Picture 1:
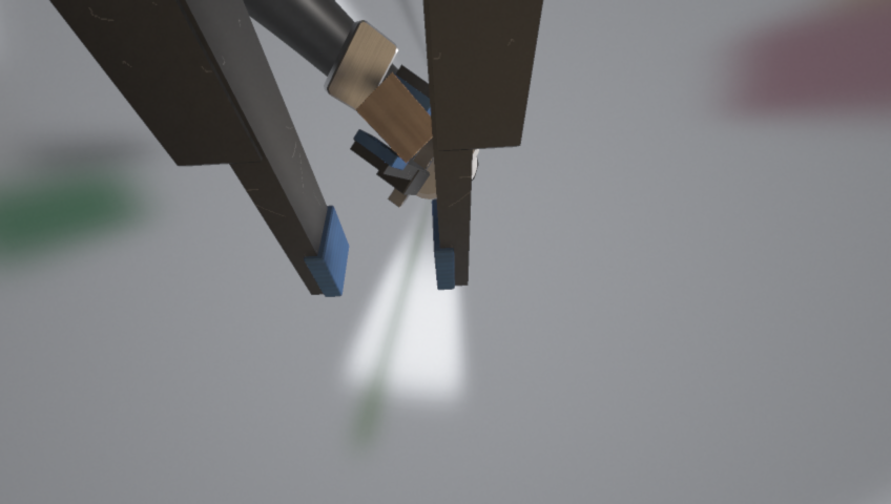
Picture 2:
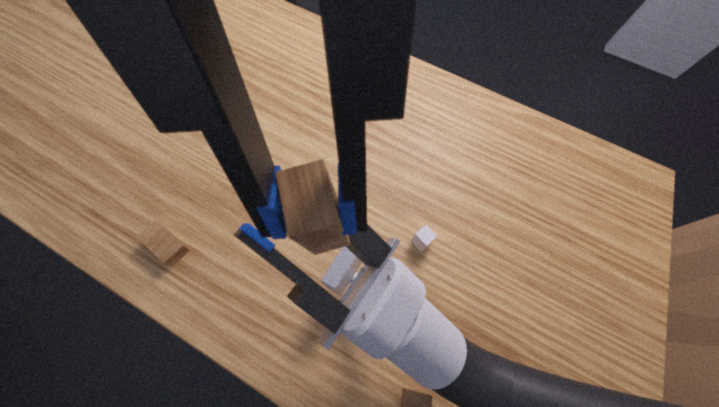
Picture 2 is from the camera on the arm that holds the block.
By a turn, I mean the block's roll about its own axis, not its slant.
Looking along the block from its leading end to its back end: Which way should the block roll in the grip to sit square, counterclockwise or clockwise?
counterclockwise
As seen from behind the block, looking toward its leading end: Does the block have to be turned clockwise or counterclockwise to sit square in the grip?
clockwise
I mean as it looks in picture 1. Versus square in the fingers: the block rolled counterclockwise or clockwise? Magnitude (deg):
clockwise, 12.0°
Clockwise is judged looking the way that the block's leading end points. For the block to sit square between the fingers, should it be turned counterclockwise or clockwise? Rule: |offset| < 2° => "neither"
clockwise
